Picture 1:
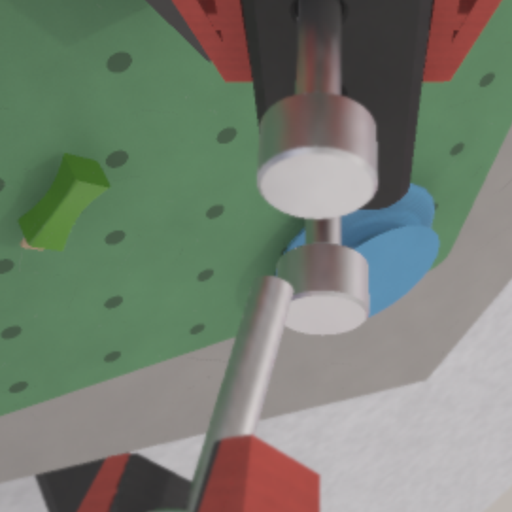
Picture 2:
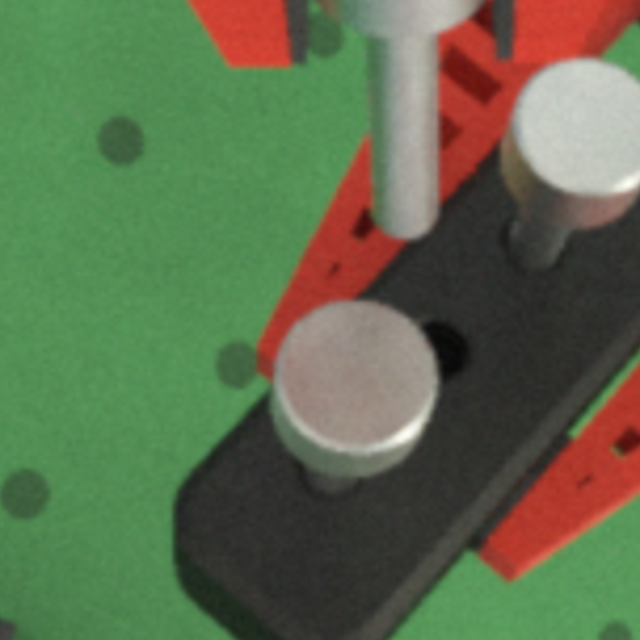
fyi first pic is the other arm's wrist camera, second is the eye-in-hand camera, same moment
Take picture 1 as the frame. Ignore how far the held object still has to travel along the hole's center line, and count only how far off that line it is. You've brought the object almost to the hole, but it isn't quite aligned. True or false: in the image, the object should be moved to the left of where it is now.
False
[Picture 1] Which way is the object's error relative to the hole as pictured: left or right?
Left
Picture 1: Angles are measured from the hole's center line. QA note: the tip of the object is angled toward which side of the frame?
Right
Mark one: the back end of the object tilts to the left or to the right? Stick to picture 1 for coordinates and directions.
left
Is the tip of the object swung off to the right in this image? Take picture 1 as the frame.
Yes.
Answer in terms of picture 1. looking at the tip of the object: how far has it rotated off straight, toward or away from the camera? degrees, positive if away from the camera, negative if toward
+2°
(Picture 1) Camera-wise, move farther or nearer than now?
Nearer
